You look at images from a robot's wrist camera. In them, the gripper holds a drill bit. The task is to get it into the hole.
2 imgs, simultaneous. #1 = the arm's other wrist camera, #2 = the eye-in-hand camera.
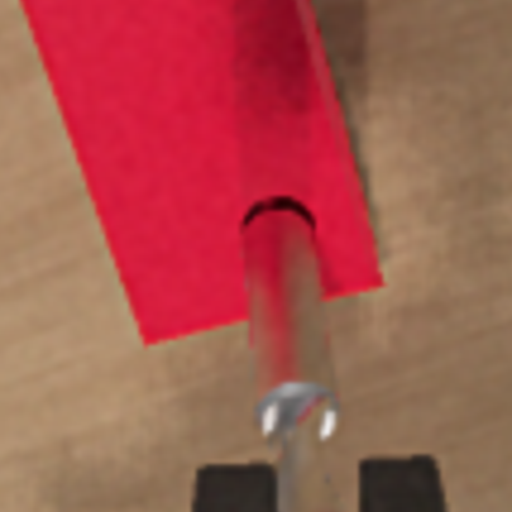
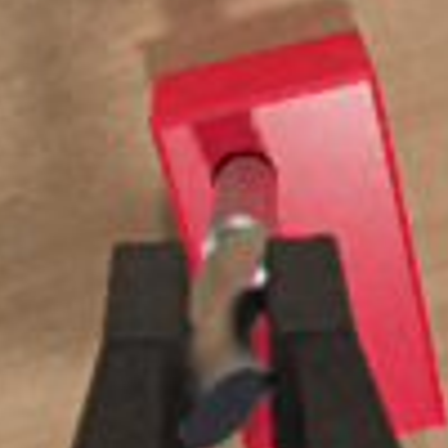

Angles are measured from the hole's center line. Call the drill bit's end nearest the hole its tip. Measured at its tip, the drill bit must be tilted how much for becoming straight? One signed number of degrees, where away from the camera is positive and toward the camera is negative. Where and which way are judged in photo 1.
+9°
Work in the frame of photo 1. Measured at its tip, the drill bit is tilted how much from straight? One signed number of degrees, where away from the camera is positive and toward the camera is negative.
-9°
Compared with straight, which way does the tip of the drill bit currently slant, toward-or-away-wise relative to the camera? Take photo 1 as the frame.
Toward the camera
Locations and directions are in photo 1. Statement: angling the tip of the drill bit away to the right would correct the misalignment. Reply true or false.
true
